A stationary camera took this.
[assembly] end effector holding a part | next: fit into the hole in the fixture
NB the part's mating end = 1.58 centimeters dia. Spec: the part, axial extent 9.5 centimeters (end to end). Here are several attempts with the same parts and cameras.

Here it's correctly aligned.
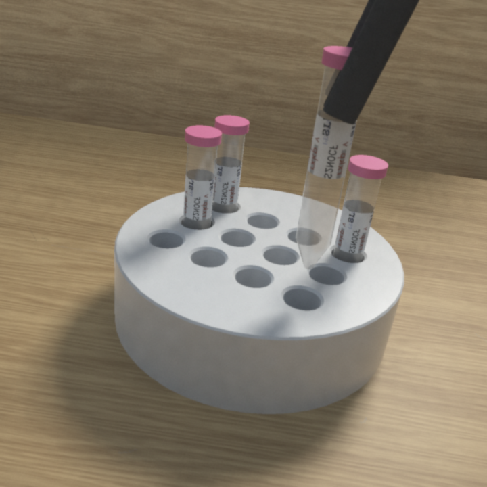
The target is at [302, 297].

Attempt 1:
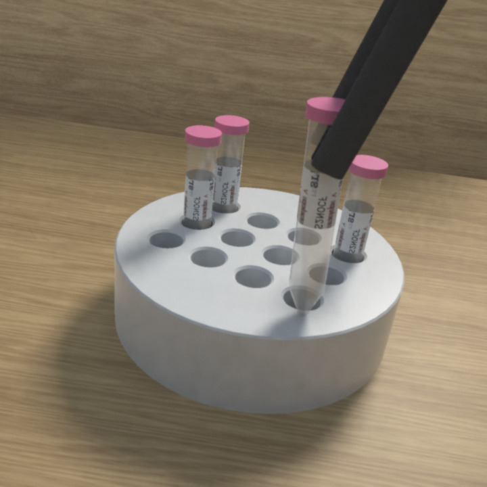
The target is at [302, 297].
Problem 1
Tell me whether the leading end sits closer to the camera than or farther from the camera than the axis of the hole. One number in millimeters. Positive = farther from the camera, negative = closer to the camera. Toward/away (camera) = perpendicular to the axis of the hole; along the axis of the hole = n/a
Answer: -12.7
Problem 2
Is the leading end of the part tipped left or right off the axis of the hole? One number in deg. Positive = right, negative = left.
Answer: +2
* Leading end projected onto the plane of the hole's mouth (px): [302, 313]

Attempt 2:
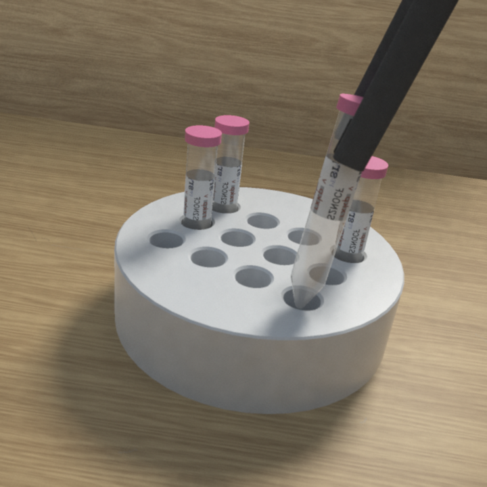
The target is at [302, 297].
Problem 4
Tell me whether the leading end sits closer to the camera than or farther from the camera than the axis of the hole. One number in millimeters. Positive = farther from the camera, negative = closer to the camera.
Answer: -7.9
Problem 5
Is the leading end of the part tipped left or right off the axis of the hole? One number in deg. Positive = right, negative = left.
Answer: -6
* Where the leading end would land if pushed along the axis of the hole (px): [299, 306]

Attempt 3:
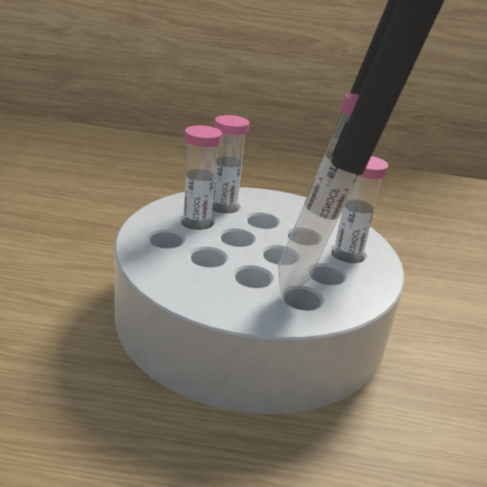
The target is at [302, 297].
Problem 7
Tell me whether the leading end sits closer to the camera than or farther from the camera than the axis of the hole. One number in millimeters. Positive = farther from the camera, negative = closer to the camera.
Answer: -2.9
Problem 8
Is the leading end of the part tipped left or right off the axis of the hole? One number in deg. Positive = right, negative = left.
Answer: -12
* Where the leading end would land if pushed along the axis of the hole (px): [283, 297]

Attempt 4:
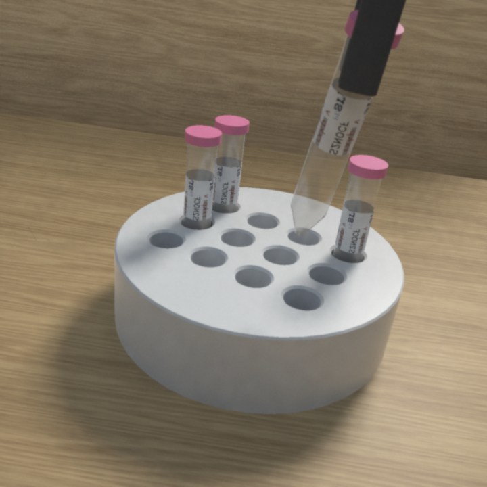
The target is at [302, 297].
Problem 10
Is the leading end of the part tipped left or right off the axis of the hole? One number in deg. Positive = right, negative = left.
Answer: -8
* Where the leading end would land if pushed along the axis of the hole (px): [288, 295]

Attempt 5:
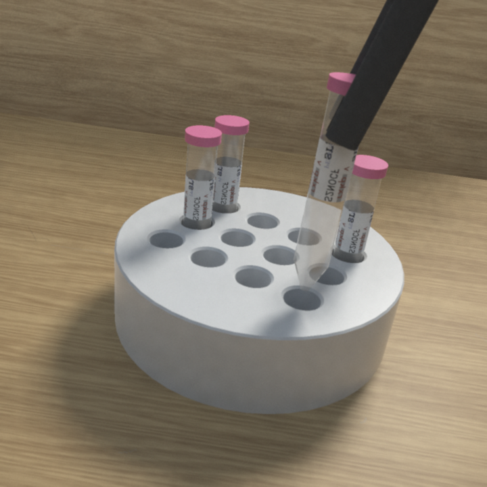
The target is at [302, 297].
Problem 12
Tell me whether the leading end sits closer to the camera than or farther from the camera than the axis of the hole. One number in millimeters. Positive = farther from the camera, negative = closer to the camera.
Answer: -4.1
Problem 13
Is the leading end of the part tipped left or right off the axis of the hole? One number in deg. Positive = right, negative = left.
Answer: -2
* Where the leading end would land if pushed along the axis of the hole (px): [302, 302]

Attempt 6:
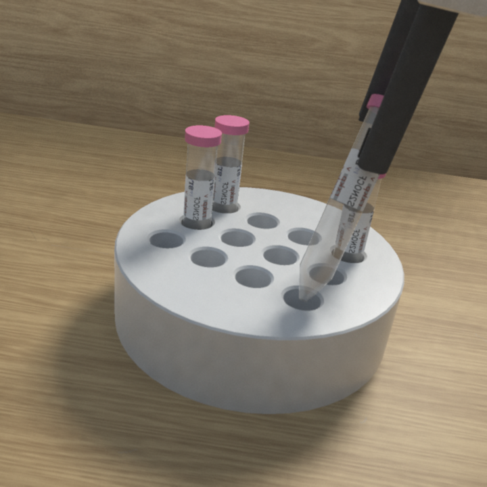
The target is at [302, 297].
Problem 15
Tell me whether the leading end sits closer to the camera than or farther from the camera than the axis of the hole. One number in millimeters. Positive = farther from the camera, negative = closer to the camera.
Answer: -7.9
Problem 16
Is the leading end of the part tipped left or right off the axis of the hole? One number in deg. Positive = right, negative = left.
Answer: -13
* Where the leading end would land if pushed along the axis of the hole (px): [301, 307]

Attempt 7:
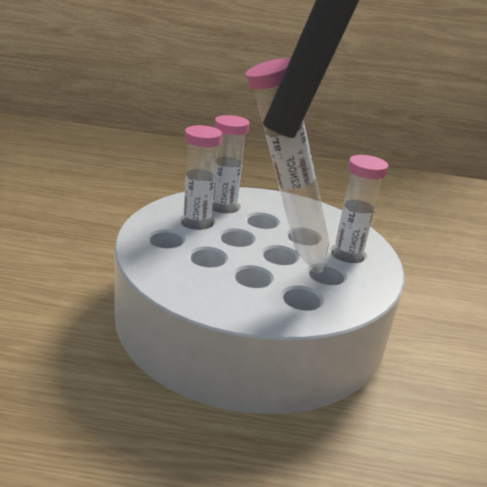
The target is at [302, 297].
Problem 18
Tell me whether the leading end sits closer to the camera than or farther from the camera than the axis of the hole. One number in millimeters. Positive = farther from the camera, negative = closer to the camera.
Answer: +1.8
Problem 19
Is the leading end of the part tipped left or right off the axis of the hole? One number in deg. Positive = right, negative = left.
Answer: +20
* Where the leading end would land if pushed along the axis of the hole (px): [312, 297]
